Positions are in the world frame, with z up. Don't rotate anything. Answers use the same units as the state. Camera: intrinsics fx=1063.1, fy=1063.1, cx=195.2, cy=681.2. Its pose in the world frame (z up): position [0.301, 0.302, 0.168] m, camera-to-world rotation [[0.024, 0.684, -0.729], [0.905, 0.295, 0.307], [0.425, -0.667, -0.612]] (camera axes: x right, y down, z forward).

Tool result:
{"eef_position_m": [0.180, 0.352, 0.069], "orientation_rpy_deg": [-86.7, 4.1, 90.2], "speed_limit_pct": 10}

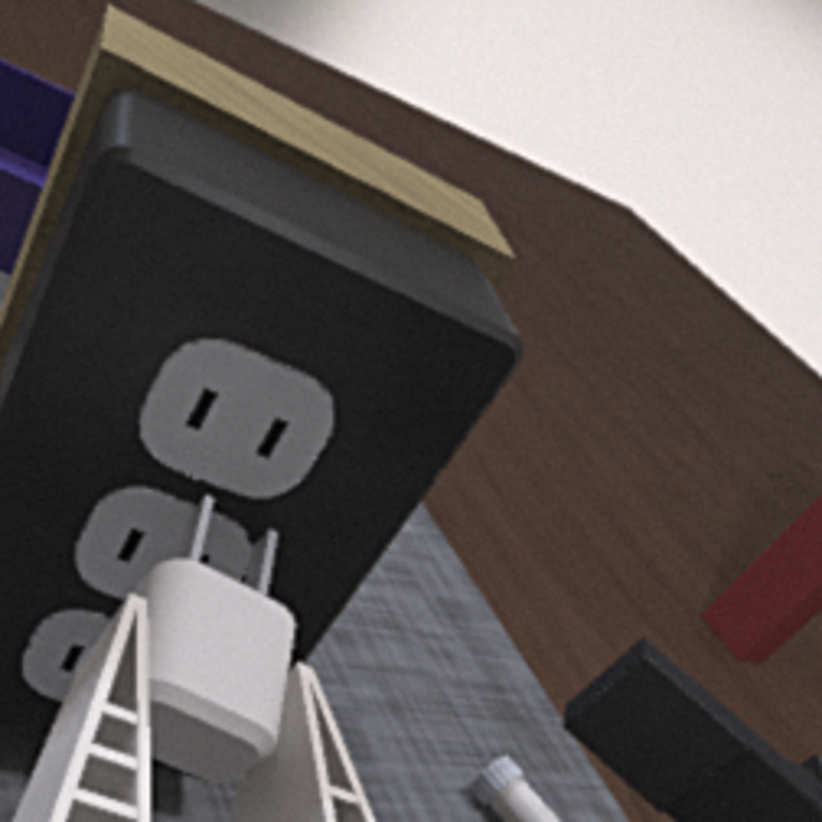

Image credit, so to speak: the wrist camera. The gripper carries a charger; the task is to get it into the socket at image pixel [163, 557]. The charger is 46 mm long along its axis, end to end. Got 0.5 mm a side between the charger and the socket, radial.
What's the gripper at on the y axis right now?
0.352
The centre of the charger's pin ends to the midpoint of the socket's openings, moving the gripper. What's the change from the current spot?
[-0.001, -0.008, -0.012]
